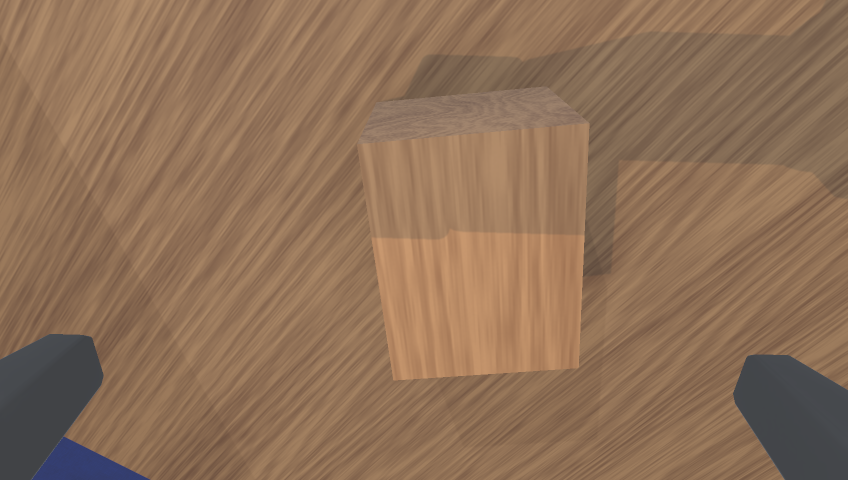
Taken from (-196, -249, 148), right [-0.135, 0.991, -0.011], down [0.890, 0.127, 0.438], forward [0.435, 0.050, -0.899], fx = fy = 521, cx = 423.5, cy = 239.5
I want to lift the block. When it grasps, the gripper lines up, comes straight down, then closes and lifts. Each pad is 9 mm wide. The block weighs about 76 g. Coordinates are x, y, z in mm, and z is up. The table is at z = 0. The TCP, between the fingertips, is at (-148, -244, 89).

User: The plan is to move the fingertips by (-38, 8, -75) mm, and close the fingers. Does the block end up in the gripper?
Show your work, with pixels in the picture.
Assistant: Open fingertips: (289, 36) and (666, 48)
Their height above the table: 14 mm
Way in: clear.
Between the pads: nothing. They close 7 mm to the side of it.
Answer: No

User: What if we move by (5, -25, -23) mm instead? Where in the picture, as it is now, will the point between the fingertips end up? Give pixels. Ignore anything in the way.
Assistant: (284, 289)

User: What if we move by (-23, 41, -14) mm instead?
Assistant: (709, 215)

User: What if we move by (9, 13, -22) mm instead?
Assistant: (482, 336)

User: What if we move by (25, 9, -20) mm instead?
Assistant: (449, 402)

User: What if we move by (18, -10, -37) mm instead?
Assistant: (365, 316)

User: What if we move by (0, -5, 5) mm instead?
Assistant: (384, 387)

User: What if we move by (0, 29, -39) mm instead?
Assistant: (557, 262)
